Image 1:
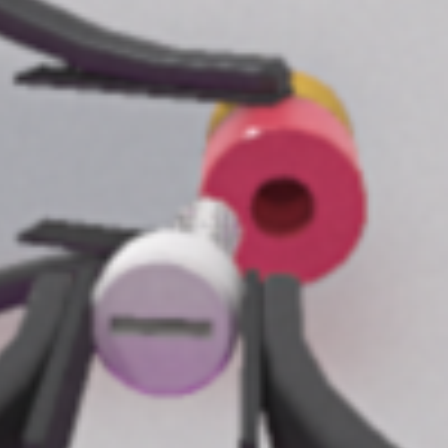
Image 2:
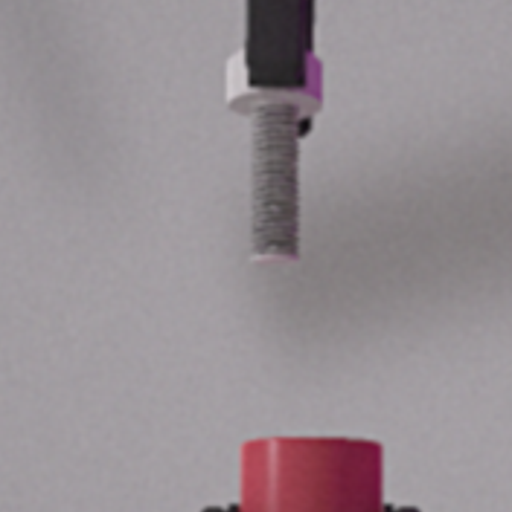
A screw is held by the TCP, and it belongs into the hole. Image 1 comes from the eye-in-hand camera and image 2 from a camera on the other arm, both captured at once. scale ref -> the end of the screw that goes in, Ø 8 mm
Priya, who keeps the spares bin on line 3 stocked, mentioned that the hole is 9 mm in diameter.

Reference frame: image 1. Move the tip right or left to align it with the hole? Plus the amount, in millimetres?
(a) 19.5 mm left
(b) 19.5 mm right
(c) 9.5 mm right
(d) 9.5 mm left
c
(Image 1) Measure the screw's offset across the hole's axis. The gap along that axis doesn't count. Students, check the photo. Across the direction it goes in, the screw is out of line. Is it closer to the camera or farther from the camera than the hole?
Closer
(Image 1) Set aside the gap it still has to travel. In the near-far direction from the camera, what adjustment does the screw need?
Move it farther from the camera.
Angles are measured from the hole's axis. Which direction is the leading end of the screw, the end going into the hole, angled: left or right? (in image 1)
right
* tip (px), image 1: (207,230)
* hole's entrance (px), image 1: (283,208)
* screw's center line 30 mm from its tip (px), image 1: (165,318)
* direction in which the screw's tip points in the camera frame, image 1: [0.12, -0.18, 0.98]
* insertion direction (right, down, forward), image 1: [0.01, -0.18, 0.98]
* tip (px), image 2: (275,261)
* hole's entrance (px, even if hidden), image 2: (312,443)
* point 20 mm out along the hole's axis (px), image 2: (313,323)
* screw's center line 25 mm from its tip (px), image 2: (275,106)
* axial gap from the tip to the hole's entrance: 28.1 mm
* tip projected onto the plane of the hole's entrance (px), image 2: (273,437)
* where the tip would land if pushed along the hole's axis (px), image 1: (213,168)
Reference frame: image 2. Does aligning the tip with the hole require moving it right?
yes
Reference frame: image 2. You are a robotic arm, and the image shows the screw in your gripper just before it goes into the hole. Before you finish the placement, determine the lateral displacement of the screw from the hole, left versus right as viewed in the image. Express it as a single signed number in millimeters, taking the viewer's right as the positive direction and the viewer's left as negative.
-6.1 mm
